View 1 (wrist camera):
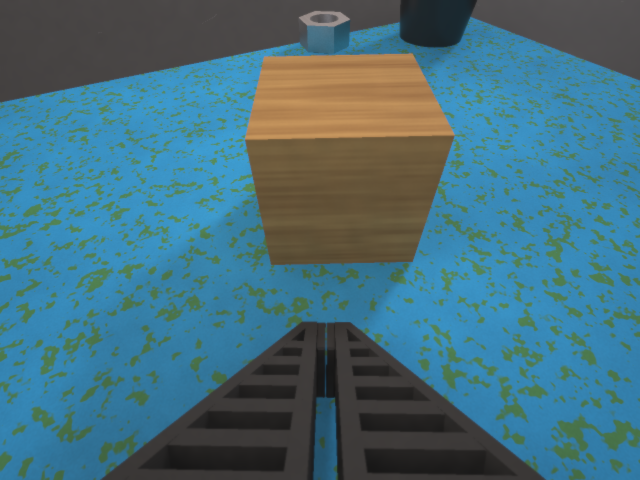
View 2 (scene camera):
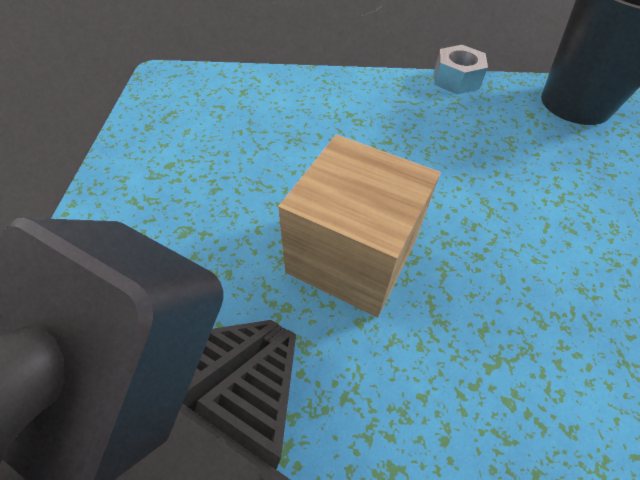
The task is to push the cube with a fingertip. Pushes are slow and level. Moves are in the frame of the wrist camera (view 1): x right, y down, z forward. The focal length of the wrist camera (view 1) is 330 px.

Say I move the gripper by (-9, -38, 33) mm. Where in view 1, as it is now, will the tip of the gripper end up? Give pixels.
(301, 225)

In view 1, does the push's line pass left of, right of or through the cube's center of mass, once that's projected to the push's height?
Left of it

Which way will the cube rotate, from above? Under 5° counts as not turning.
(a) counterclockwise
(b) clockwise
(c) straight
b
